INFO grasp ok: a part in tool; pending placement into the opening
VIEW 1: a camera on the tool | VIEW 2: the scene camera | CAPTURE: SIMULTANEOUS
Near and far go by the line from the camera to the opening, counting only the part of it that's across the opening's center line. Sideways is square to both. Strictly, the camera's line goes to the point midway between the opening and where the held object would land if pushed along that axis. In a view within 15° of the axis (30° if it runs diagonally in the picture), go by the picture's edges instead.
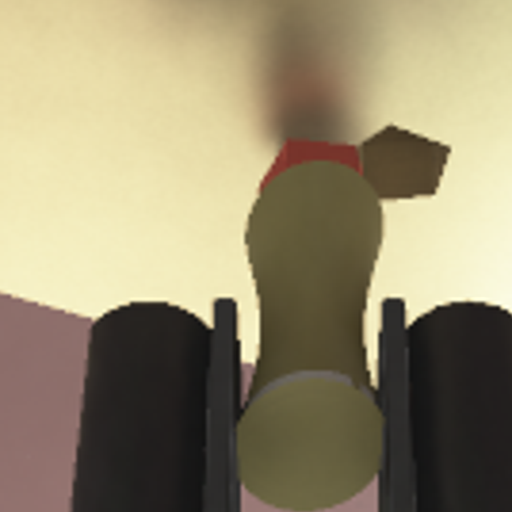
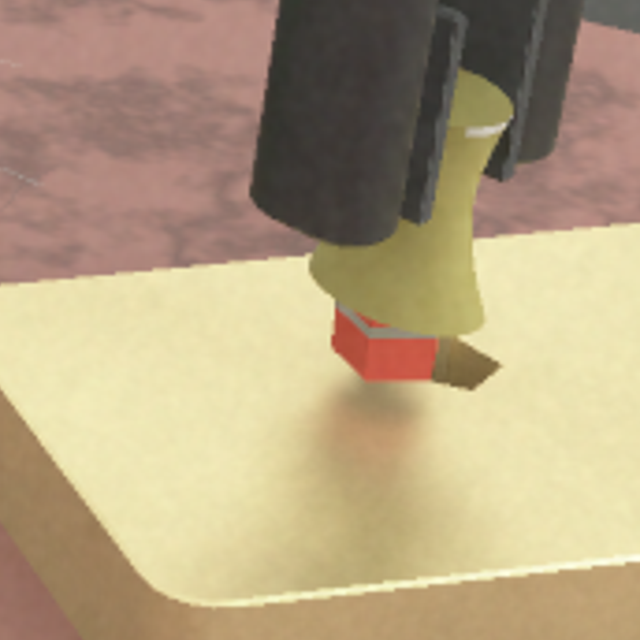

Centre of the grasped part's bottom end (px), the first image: (315, 173)
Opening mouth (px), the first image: (396, 166)
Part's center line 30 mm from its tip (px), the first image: (309, 434)
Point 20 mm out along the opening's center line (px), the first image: (407, 329)
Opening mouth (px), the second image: (444, 361)
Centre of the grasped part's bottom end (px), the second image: (387, 358)
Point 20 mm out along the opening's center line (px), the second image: (473, 191)
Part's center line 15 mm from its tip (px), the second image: (402, 231)
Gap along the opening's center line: 2 mm
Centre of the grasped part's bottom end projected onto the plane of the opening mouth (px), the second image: (383, 379)
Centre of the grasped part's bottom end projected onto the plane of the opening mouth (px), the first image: (315, 155)

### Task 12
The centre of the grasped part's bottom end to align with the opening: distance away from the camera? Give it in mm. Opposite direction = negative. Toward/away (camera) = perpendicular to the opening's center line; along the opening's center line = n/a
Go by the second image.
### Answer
6

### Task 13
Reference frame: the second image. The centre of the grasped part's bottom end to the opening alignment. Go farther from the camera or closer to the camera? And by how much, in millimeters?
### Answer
Farther, 6 mm

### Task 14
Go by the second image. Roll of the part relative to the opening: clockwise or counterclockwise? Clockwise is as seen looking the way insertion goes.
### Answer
Counterclockwise

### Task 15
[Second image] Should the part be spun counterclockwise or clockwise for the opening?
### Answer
Clockwise

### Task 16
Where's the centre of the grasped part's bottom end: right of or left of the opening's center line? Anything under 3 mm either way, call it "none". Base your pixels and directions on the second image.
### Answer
Left

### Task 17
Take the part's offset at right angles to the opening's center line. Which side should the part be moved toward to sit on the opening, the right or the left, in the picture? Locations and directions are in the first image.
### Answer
right

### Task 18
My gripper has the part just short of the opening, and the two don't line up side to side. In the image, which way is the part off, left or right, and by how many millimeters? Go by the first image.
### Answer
Left, 8 mm

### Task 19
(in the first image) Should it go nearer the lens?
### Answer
No

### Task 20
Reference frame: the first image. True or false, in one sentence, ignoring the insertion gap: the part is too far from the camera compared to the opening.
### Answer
False, it is not too far from the camera.
